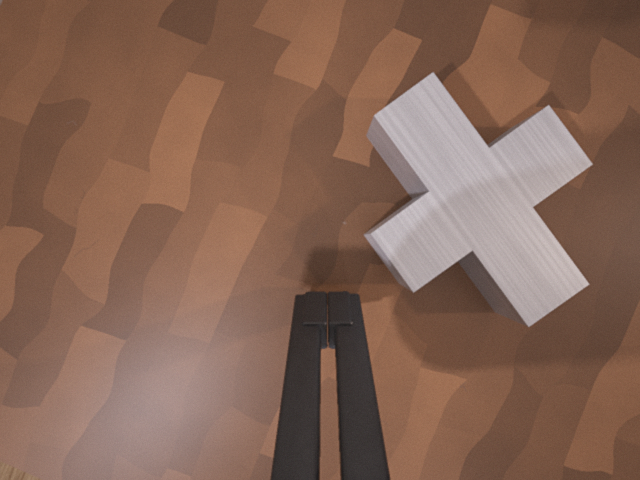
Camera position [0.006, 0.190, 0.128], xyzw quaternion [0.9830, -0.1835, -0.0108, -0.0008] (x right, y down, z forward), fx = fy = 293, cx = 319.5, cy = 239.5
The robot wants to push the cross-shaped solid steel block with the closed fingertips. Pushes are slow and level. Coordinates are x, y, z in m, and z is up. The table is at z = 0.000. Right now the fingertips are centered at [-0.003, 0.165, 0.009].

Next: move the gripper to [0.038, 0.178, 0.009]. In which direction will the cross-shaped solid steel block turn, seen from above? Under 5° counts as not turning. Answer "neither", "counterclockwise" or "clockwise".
neither

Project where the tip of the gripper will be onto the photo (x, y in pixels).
[409, 239]

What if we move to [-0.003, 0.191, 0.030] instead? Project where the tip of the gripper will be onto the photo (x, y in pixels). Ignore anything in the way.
[300, 247]
